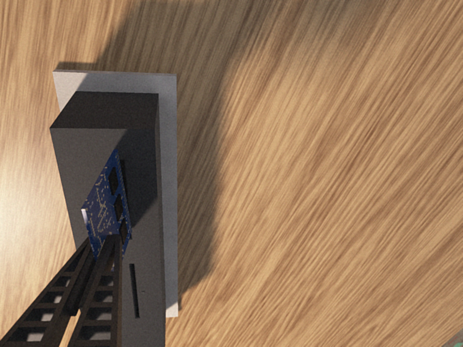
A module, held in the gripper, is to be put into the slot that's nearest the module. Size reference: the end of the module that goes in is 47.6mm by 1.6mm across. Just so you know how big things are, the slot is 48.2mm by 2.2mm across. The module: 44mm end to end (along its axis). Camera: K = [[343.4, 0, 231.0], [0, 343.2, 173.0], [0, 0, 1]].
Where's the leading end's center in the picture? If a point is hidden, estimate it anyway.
(123,192)
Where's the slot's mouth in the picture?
(125,202)
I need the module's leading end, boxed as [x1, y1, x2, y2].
[114, 149, 132, 229]
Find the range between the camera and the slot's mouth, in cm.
17.8 cm
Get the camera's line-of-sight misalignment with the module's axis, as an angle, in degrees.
38
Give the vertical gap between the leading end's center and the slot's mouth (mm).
0.5
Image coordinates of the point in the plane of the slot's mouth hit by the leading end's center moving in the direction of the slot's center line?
(123,192)
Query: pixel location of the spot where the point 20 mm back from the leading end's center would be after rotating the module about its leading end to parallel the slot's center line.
(118,219)
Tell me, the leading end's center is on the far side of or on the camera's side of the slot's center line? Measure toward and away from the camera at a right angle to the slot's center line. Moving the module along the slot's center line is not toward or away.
Camera's side
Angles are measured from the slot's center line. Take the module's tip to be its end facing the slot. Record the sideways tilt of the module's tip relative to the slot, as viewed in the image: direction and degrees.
Right, 6°
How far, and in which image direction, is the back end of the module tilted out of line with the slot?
6° to the left
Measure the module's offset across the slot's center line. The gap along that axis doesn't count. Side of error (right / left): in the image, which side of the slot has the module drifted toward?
Left
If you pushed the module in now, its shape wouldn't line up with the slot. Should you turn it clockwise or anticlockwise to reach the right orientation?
Turn it clockwise.
